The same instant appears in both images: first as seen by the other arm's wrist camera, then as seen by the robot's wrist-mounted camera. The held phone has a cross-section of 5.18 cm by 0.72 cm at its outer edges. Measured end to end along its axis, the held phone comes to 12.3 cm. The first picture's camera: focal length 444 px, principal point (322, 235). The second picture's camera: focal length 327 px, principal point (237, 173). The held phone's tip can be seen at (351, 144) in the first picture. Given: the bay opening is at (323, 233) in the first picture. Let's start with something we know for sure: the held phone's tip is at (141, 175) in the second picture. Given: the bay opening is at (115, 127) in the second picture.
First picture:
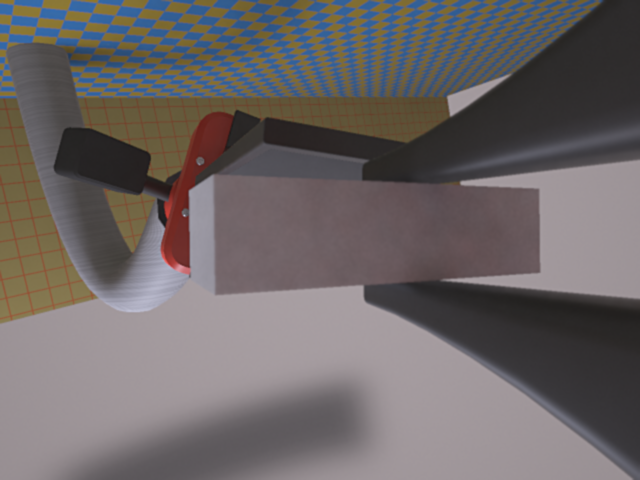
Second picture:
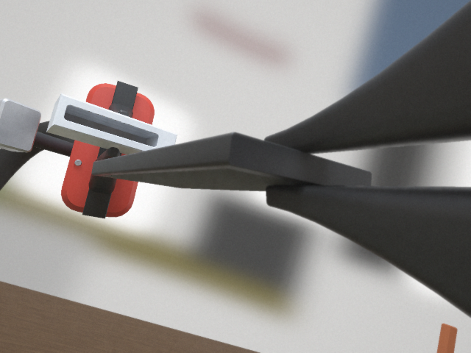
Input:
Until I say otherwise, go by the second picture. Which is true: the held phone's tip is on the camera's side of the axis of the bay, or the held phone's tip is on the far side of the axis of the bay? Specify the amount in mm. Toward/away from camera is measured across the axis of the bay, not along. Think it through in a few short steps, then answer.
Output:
The second picture: leading end at (141, 175), bay at (115, 127)
The first picture: leading end at (351, 144), bay at (323, 233)
Let g be the gap along the axis, d the offset away from the second picture's camera, and s the offset downward in the second picture
s ≈ 29.9 mm
In the second picture it looks -0.8 mm out along the axis: 0.3 g + 0.93 d - 0.23 s = -0.8
In the first picture it looks -8.2 mm out along the axis: 0.42 g - 0.79 d - 0.46 s = -8.2
Solving: g = 15.9 mm, d = 1.4 mm
Answer: far side, 1.4 mm

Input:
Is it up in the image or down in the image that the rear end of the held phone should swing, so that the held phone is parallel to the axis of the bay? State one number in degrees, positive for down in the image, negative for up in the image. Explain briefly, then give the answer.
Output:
Leading end at (141, 175)
50 mm back along its center line: (181, 174)
If it were straight, that would be at (181, 174)
The difference has a component of 0.4 px down in the image
At about 2.3 px/mm, that's 0.4 / 2.3 = 0.2 mm
Its rear end leans asin(0.2 / 50) = 0° that way
Answer: 0

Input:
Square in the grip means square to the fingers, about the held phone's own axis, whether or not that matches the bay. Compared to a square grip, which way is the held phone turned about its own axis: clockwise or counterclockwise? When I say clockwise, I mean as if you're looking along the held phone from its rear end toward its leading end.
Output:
clockwise

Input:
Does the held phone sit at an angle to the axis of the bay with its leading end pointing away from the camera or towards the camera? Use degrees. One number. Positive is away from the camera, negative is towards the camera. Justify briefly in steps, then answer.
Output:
Leading end at (141, 175)
50 mm back along its center line: (181, 174)
If it were straight, that would be at (181, 174)
The difference has a component of 0.6 px away from the camera
At about 2.12 px/mm, that's 0.6 / 2.12 = 0.3 mm
Its rear end leans asin(0.3 / 50) = 0° that way
Answer: 0

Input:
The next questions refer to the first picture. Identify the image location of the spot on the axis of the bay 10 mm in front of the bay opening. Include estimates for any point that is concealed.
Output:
(307, 234)

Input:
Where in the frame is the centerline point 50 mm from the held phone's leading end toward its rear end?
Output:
(291, 169)

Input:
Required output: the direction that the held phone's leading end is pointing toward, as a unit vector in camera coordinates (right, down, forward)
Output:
[0.41, 0.00, -0.91]

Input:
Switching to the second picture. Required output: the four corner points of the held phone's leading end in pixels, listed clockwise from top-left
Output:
(93, 161), (183, 176), (182, 188), (91, 174)

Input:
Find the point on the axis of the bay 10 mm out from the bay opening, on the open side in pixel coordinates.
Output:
(120, 125)

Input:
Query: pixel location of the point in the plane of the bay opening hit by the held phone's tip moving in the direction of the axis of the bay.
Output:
(132, 176)

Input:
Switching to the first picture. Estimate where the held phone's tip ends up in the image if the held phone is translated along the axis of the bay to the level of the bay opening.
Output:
(381, 133)
